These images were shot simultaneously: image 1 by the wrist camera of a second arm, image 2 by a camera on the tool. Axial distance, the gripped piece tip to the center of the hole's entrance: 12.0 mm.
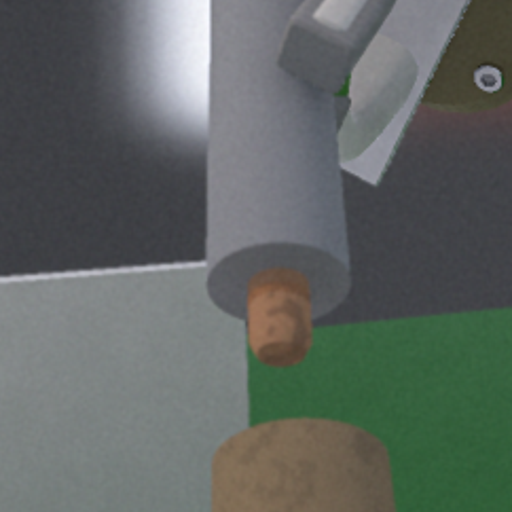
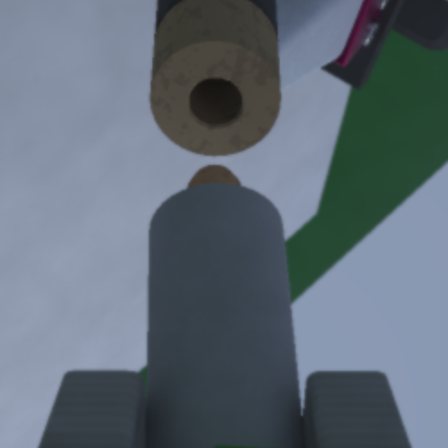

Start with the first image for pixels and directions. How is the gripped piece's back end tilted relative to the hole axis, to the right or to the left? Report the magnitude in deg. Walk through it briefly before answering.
Tip at [281, 354]
50 mm back along its center line: [267, 22]
If it were straight, that would be at [263, 33]
The difference has a component of 4.7 px to the right
At about 7.59 px/mm, that's 4.7 / 7.59 = 0.6 mm
Its back end leans asin(0.6 / 50) = 1° that way, so its tip points to the left
=> 1° right
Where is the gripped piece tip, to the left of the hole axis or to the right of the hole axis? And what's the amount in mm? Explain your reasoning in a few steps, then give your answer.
Tip at [281, 354], hole at [300, 464]
Gap along the axis ≈ 12.0 mm
Pushed straight in, it lands at [287, 463]
Its miss has a component of 12.7 px to the left
Scale that way ≈ 10.7 px/mm
Offset = 12.7 / 10.7 = 1.2 mm
=> 1.2 mm left
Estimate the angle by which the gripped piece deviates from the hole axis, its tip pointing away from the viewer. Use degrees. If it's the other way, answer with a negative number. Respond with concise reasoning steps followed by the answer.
Tip at [281, 354]
50 mm back along its center line: [267, 22]
If it were straight, that would be at [263, 33]
The difference has a component of 11.4 px toward the viewer
At about 5.82 px/mm, that's 11.4 / 5.82 = 2.0 mm
Its back end leans asin(2.0 / 50) = 2° that way, so its tip points away from the viewer
=> +2
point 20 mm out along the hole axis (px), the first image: [289, 291]
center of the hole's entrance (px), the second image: [215, 103]
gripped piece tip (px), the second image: [214, 180]
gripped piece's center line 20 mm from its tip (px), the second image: [219, 318]
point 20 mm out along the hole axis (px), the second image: [213, 224]
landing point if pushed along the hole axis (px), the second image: [214, 112]
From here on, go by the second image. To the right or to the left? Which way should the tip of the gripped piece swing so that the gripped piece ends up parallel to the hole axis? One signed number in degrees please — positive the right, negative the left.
+2
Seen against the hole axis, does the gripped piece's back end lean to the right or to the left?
right
